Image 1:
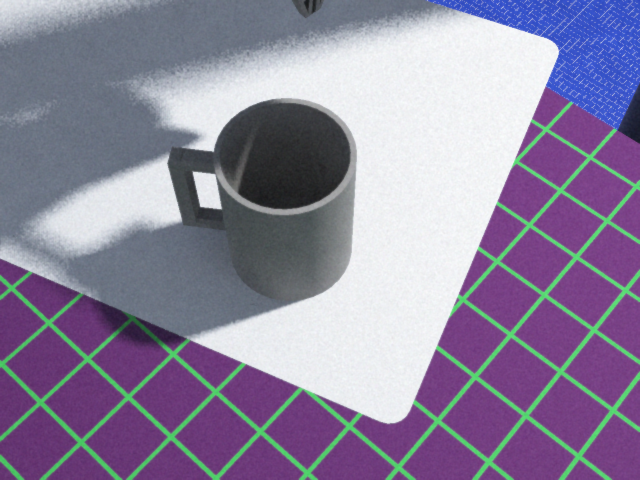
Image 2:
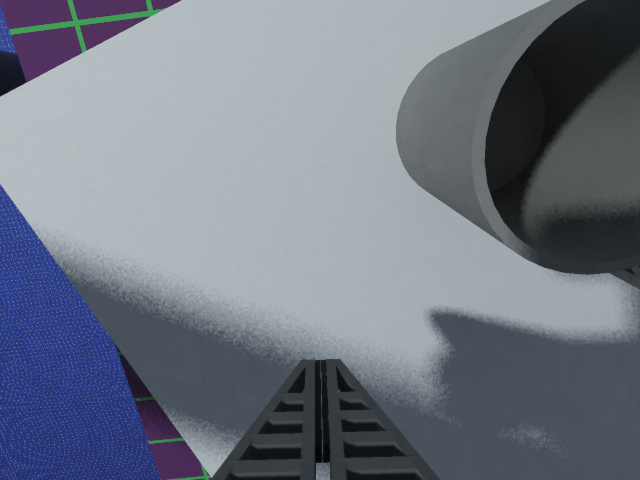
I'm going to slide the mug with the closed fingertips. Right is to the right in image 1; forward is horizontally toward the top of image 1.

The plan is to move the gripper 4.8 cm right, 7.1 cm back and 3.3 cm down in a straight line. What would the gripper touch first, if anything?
Nothing
